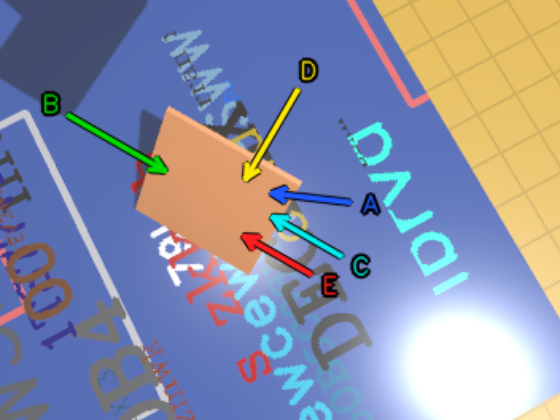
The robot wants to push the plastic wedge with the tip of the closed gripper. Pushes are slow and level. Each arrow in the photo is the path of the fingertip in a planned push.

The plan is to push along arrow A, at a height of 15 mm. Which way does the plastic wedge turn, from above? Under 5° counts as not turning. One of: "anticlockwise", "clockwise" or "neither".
neither
